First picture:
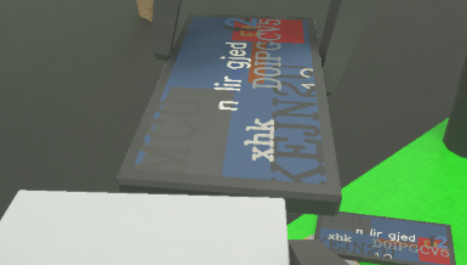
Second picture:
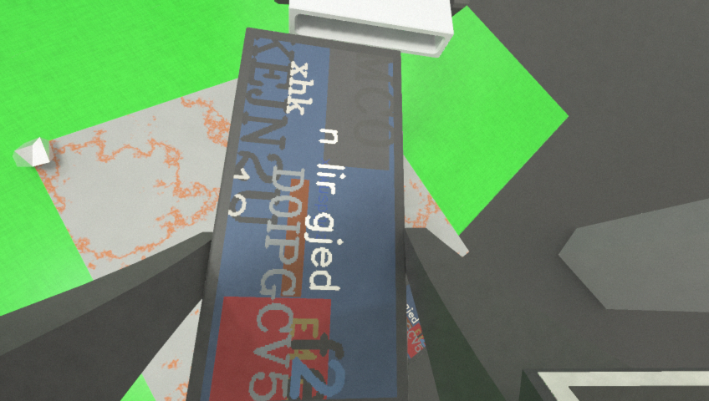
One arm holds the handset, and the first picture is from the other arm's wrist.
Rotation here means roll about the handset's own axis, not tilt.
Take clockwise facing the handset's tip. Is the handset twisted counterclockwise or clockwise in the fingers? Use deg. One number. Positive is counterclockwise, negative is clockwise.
11.8

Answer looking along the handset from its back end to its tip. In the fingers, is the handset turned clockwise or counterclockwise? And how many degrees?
11.8 deg clockwise

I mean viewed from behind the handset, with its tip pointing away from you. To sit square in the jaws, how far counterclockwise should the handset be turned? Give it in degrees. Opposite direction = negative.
11.8

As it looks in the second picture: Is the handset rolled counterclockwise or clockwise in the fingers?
clockwise

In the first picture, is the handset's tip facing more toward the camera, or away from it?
toward
